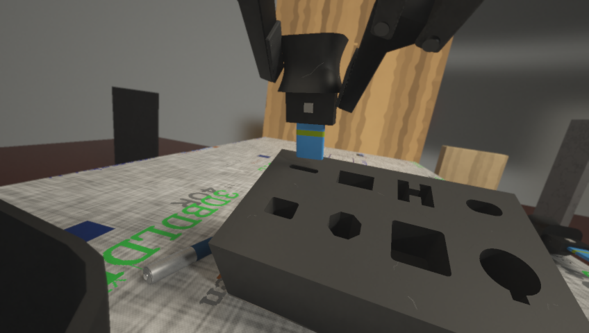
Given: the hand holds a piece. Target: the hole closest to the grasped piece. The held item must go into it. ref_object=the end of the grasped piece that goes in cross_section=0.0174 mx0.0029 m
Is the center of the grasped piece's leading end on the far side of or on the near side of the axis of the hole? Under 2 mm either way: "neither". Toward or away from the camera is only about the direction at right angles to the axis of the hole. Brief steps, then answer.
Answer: Tip at [309, 157], hole at [303, 168]
Gap along the axis ≈ 5.2 mm
Pushed straight in, it lands at [309, 164]
Its miss has a component of 4.1 px to the far side
Scale that way ≈ 0.95 px/mm
Offset = 4.1 / 0.95 = 4.3 mm
=> far side

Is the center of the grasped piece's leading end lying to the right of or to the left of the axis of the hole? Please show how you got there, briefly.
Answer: Tip at [309, 157], hole at [303, 168]
Gap along the axis ≈ 5.2 mm
Pushed straight in, it lands at [309, 164]
Its miss has a component of 5.5 px right
Scale that way ≈ 1.6 px/mm
Offset = 5.5 / 1.6 = 3.4 mm
=> right

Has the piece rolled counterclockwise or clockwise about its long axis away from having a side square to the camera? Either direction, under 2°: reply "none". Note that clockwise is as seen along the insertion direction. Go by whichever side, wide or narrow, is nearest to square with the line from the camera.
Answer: clockwise

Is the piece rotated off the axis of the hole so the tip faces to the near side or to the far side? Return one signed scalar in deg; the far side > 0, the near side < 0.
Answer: -16

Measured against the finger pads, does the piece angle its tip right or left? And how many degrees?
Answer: right, 19°

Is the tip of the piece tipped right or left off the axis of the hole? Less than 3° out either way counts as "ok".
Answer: ok
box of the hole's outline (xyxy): [289, 164, 318, 173]
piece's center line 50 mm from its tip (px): [312, 70]
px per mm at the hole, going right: 1.6
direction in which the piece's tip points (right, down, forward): [-0.01, 0.94, 0.35]
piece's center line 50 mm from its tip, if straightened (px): [312, 73]
